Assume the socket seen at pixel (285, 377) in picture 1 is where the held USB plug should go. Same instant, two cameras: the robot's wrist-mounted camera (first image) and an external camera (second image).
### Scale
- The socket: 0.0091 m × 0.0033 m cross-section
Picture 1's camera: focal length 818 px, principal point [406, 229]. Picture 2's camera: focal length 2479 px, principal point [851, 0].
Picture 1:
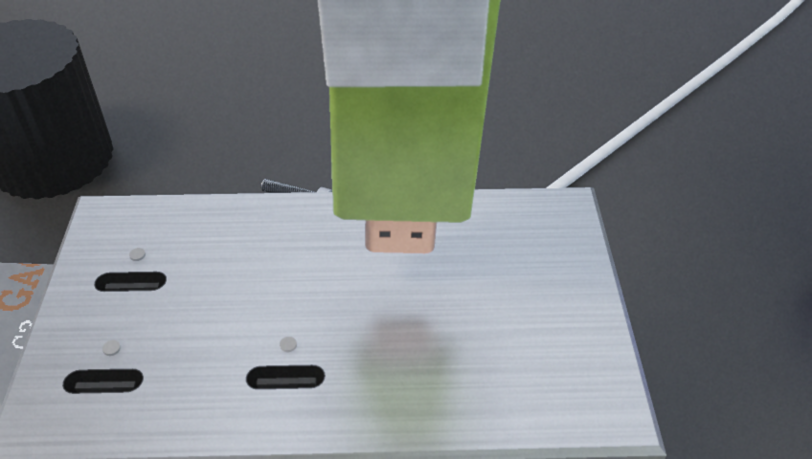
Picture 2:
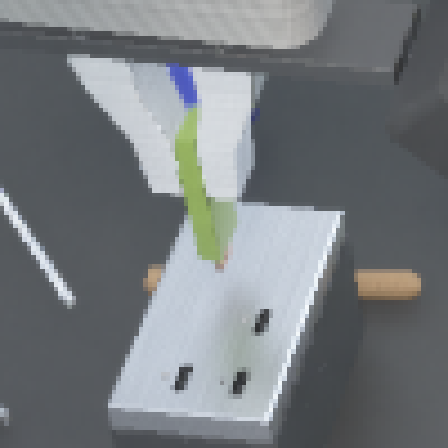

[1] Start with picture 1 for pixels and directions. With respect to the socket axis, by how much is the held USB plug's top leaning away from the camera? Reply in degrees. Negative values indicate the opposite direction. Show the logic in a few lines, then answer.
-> If it were straight, the held USB plug would be seen about 43° from end-on
It's seen about 44° from end-on
Its top leans 44 - 43 = 1° farther from the camera, so its bottom points closer to the camera
Answer: +1
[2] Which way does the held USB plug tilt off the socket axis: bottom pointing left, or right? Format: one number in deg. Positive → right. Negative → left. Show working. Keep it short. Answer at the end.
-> Bottom at [399, 246]
20 mm back along its center line: [406, 110]
If it were straight, that would be at [398, 112]
The difference has a component of 8.9 px right
At about 9.8 px/mm, that's 8.9 / 9.8 = 0.9 mm
Its top leans asin(0.9 / 20) = 3° that way, so its bottom points left
Answer: -3
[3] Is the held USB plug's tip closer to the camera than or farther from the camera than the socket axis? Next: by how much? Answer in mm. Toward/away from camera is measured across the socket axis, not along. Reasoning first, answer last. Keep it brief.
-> Picture 1: bottom at [399, 246], socket at [285, 377]
Picture 2: bottom at [223, 260], socket at [262, 321]
Let g be the gap along the axis, d the offset away from picture 1's camera, and s the offset to the right in picture 1
s ≈ 14.5 mm
In picture 1 it looks 12.2 mm out along the axis: 0.57 g + 0.81 d - 0.11 s = 12.2
In picture 2 it looks -6.4 mm across the axis (right is positive): -0.94 d + 0.33 s = -6.4
Solving: g = 7.3 mm, d = 11.9 mm
Answer: farther, 11.9 mm
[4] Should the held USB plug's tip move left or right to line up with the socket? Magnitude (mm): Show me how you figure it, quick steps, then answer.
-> Bottom at [399, 246], socket at [285, 377]
Gap along the axis ≈ 7.2 mm
Pushed straight in, it lands at [400, 286]
Its miss has a component of 121.9 px right
Scale that way ≈ 8.4 px/mm
Offset = 121.9 / 8.4 = 14.5 mm
Answer: left, 14.5 mm
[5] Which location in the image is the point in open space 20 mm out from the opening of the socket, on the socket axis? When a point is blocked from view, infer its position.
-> [263, 259]
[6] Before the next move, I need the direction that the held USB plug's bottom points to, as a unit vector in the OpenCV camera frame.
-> [-0.04, 0.71, 0.70]
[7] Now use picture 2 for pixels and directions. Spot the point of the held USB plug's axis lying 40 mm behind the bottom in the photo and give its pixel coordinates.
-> [198, 149]
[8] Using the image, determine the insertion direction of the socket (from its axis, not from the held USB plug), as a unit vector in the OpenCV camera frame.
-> [-0.02, 0.74, 0.67]
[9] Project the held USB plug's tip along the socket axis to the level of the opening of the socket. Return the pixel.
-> [227, 278]
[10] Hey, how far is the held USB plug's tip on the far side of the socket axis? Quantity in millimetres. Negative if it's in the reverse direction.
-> +17.7
